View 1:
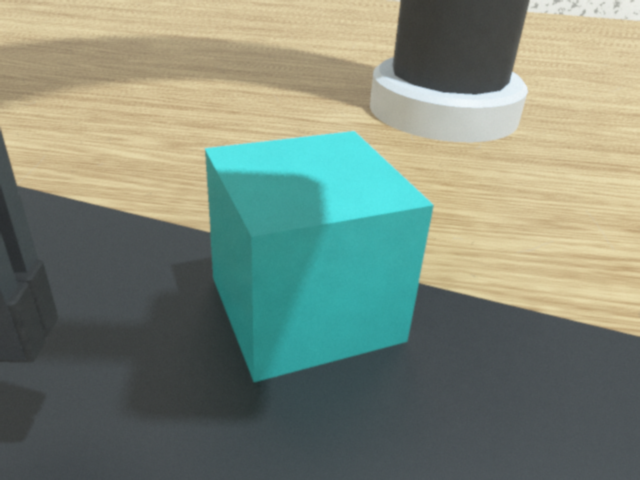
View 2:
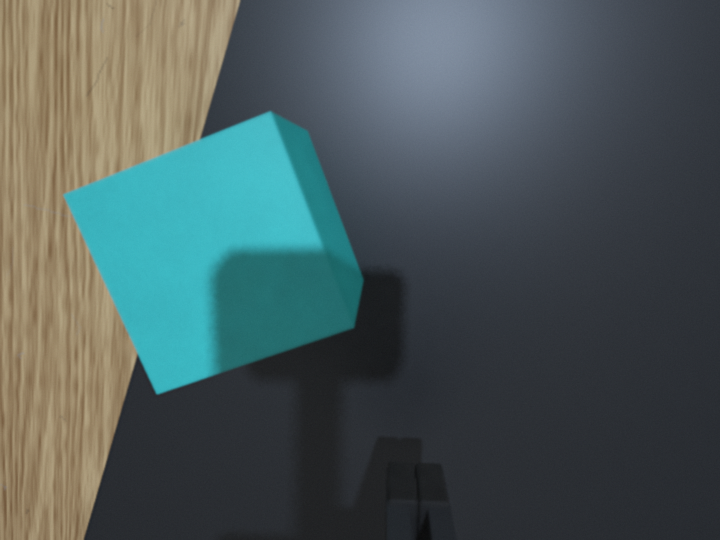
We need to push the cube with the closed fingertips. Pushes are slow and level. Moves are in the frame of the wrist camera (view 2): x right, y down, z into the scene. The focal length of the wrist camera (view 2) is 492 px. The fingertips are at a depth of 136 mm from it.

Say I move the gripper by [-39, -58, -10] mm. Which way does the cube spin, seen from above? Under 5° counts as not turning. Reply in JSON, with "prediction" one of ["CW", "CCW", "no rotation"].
{"prediction": "no rotation"}

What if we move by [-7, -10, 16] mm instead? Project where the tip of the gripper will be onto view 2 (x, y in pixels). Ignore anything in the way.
[385, 440]
